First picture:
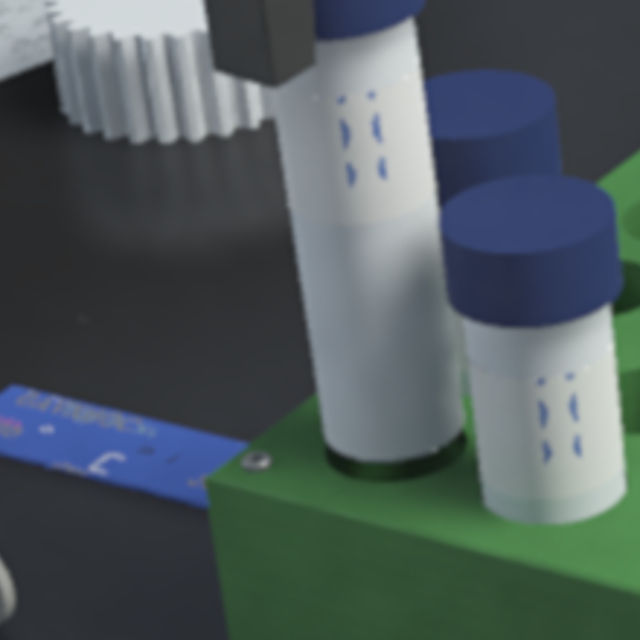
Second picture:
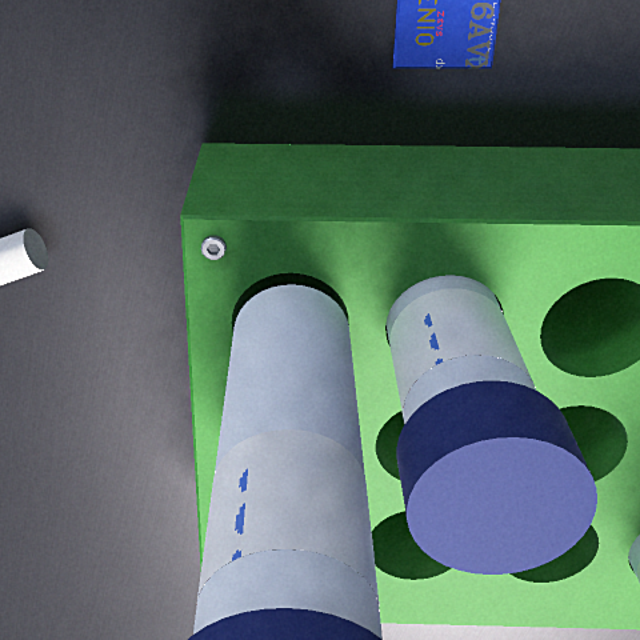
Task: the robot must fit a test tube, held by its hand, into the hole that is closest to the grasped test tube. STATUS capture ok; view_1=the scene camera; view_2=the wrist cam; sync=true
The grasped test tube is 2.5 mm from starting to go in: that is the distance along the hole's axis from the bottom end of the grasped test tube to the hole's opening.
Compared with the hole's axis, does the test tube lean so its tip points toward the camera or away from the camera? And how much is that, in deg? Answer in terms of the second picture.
away, 0.6°

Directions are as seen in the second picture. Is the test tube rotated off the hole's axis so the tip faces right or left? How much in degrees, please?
right, 0.2°
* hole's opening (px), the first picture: x=396, y=446
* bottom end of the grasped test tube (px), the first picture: x=395, y=430
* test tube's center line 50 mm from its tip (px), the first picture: x=351, y=115
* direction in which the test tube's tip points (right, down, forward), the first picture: [0.05, 0.86, 0.51]
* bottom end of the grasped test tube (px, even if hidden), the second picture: x=291, y=332
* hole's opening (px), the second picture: x=290, y=324
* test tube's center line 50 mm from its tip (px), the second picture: x=288, y=561
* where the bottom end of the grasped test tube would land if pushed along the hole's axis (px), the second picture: x=291, y=324
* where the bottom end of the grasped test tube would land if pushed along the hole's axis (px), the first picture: x=397, y=445
